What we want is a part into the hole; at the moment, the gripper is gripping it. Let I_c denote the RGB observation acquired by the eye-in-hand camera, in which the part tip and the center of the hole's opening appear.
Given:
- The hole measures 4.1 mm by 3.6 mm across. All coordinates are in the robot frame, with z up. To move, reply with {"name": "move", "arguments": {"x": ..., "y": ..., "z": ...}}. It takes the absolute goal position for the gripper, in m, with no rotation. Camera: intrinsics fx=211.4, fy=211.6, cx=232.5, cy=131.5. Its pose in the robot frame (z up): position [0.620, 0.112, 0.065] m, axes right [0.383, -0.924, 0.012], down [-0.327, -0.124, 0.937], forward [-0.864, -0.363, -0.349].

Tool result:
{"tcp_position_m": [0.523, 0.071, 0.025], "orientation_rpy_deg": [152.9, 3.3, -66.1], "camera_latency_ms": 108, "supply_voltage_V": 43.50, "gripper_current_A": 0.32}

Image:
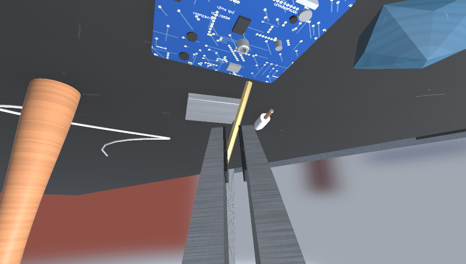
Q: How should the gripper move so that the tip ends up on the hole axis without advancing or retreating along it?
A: {"name": "move", "arguments": {"x": 0.522, "y": 0.074, "z": 0.025}}
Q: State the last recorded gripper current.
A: 0.32 A
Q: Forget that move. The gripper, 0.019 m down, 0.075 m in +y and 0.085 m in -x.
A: {"name": "move", "arguments": {"x": 0.438, "y": 0.146, "z": 0.006}}
